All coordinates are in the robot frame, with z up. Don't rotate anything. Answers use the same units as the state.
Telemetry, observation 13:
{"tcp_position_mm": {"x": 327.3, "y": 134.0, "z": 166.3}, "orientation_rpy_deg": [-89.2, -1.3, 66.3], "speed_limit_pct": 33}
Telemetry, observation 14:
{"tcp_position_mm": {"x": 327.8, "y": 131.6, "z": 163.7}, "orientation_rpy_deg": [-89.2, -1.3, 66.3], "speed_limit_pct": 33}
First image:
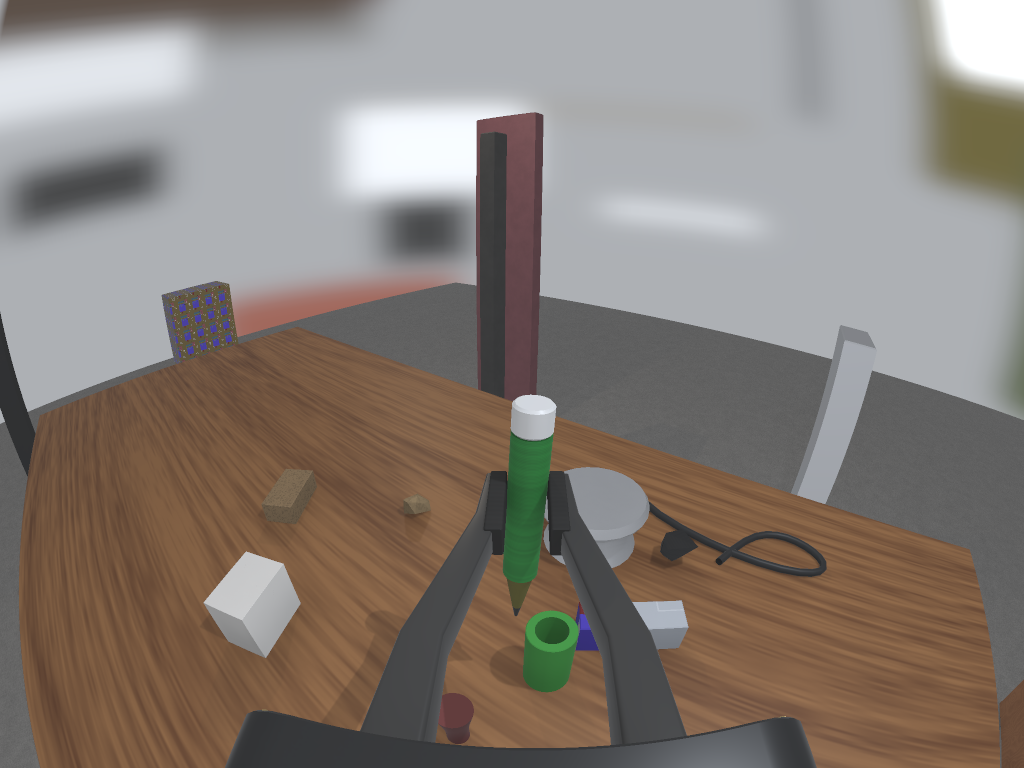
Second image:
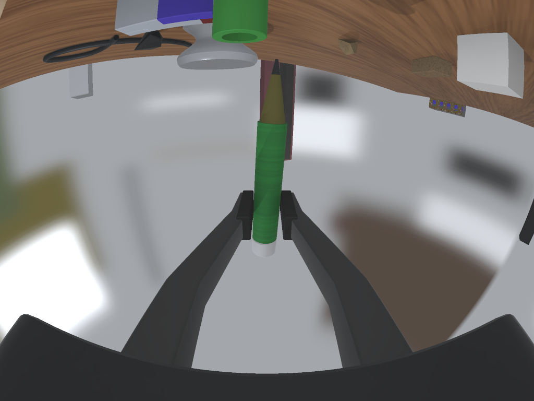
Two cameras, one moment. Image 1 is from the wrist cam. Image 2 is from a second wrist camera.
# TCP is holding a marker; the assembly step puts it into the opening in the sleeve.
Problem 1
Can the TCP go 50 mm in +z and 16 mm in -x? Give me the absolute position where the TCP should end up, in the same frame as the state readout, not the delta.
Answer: {"x": 311.8, "y": 131.6, "z": 213.7}
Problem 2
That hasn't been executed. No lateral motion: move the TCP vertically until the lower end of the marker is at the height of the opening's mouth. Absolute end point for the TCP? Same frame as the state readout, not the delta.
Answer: {"x": 327.8, "y": 131.6, "z": 152.3}
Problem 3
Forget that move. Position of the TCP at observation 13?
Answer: {"x": 327.3, "y": 134.0, "z": 166.3}
